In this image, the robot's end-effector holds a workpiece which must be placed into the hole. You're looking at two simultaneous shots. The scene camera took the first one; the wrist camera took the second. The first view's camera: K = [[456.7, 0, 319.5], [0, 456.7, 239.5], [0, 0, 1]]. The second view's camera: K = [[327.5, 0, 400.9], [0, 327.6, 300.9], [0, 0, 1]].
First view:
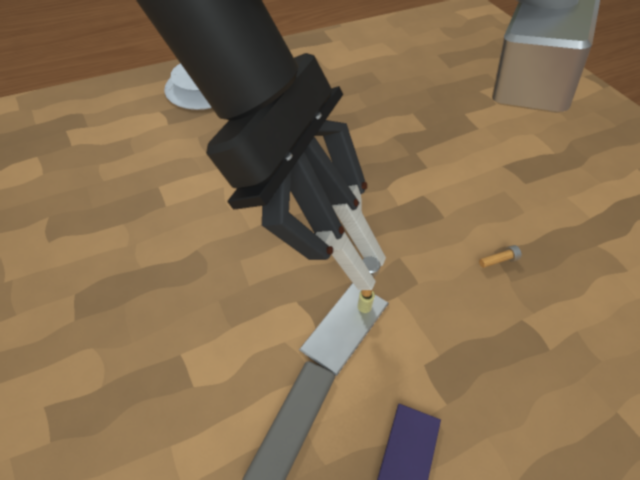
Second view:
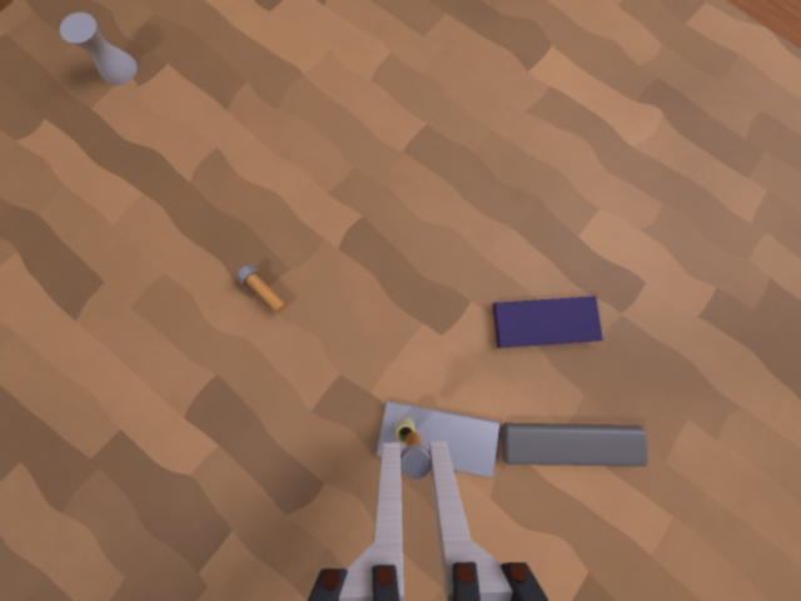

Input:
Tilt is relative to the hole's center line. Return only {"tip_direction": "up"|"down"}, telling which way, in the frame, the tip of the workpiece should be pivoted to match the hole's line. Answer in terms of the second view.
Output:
{"tip_direction": "down"}
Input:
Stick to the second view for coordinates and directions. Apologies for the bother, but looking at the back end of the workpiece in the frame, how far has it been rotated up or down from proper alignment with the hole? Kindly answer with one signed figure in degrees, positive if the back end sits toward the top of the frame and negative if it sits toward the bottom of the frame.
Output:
-2.6°
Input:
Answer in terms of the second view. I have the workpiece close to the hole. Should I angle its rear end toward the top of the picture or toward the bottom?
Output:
Top
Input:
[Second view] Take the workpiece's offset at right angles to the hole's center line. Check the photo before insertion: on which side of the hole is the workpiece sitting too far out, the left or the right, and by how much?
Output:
The right, 3.5 mm
